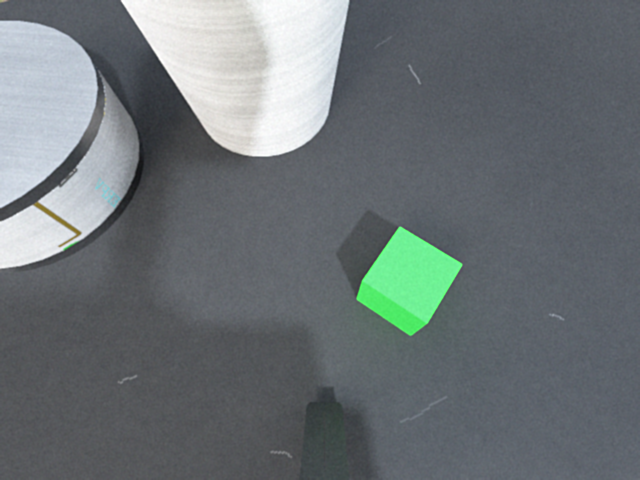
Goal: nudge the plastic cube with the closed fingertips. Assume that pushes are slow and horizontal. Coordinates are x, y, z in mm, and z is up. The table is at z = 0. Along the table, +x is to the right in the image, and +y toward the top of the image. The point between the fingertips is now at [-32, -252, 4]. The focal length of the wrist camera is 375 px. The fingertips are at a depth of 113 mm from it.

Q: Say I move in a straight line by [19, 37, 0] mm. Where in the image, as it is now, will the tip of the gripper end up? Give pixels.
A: [380, 289]

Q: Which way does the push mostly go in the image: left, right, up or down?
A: up

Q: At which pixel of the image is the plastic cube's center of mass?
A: [405, 283]

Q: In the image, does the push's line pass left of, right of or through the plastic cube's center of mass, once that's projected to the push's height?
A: Left of it

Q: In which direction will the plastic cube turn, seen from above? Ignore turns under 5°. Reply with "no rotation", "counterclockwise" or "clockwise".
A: clockwise

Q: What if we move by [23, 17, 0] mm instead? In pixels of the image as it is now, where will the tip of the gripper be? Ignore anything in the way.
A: [396, 347]
